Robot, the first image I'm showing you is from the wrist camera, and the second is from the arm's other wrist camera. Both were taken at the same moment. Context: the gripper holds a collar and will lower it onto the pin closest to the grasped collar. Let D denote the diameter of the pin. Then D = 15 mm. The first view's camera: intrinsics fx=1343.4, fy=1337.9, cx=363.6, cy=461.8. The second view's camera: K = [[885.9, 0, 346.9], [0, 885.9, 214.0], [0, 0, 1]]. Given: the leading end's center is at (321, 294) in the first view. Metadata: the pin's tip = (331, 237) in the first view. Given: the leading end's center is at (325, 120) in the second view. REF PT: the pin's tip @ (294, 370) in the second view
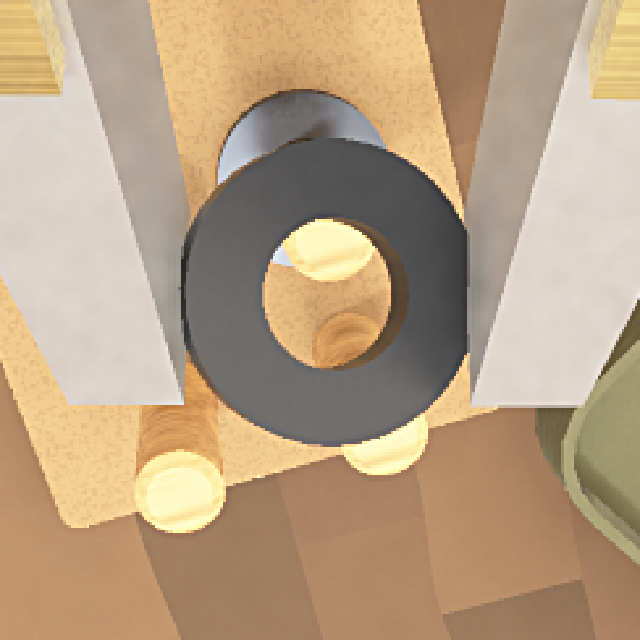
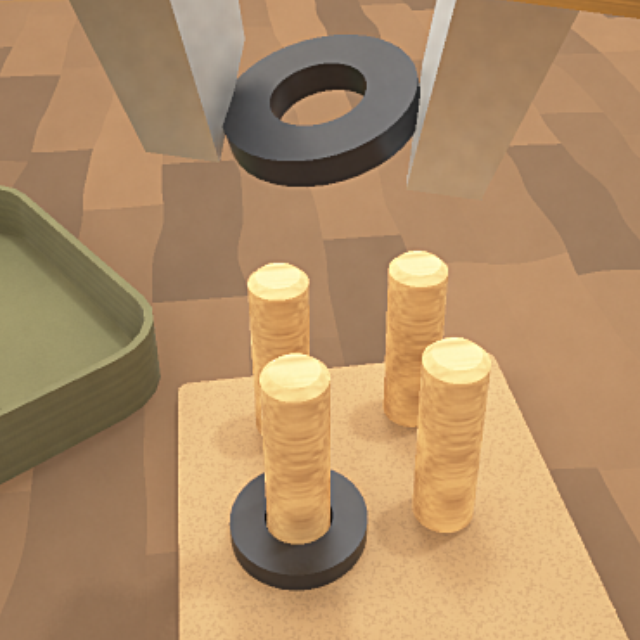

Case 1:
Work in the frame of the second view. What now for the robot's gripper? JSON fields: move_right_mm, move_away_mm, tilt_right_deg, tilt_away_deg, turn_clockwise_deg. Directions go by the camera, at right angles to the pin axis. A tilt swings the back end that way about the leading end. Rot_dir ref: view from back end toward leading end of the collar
{"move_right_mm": -6.5, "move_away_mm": 9.3, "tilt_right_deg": 13, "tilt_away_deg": 13, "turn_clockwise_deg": 0}
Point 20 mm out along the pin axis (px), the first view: (346, 270)
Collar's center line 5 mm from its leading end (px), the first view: (335, 294)
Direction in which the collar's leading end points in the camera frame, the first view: [-0.31, -0.13, 0.94]
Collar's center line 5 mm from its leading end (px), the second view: (318, 96)
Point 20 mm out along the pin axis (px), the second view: (292, 293)
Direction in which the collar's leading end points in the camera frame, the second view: [0.20, 0.70, 0.69]
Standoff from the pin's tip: 61.9 mm
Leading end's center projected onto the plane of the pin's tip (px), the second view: (326, 400)
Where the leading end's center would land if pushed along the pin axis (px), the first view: (280, 184)
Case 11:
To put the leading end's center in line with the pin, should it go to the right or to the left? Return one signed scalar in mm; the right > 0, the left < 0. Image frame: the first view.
7.6
